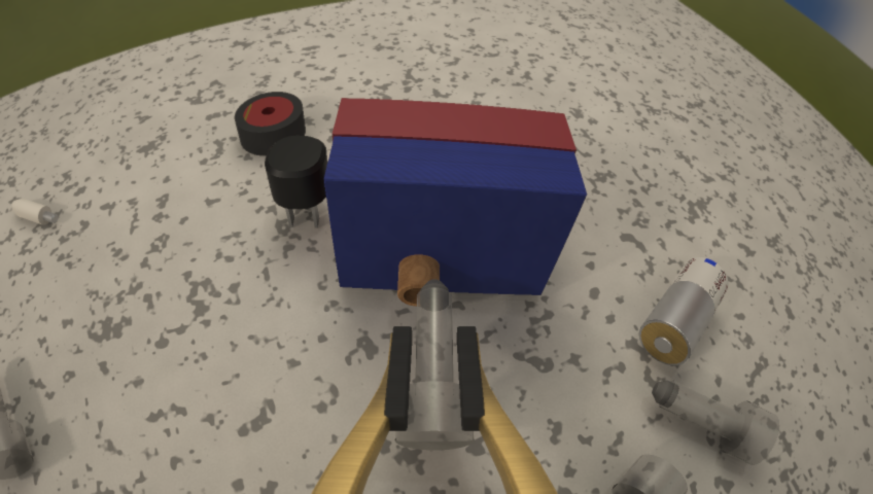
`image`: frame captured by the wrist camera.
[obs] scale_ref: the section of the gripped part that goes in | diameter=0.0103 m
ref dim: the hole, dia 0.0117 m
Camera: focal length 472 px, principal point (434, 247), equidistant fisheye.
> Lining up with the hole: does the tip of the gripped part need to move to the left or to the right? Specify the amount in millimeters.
5.9 mm left
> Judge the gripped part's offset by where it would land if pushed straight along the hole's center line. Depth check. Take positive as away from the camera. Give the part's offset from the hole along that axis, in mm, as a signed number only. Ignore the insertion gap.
-9.2
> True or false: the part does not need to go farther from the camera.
False
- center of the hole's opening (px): (418, 296)
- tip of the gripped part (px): (434, 283)
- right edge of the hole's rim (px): (433, 296)
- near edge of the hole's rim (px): (418, 287)
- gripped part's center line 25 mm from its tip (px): (434, 344)
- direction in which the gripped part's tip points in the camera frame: [0.00, -0.79, 0.62]
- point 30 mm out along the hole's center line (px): (417, 368)
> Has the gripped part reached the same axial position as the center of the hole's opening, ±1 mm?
yes
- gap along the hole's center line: 0.1 mm
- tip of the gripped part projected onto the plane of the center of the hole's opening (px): (434, 283)
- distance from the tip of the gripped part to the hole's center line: 11.0 mm
